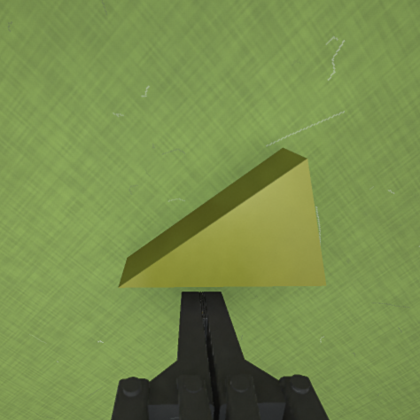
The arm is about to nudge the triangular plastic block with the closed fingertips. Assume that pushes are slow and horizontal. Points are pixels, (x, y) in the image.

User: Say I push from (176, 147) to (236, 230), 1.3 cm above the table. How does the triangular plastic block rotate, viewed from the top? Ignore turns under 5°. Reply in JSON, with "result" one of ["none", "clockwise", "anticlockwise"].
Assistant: {"result": "none"}
